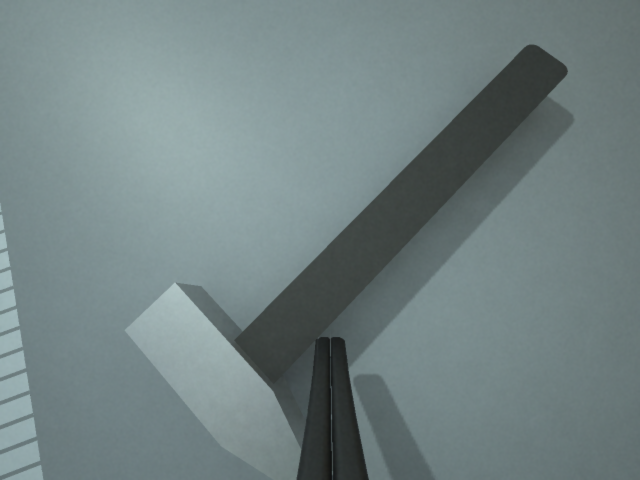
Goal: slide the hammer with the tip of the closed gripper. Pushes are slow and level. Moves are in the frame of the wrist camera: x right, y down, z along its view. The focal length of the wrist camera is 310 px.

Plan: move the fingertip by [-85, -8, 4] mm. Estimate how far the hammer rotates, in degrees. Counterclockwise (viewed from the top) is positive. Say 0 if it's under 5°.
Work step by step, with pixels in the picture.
The push goes from [330, 342] to [137, 321].
In the picture, it goes mostly left.
The center of mass is at [251, 354]. Projected to the push's height, it's at [245, 358].
The push's line passes above the center of mass.
Pushing left, above the center of mass, turns it counterclockwise.
Answer: 20
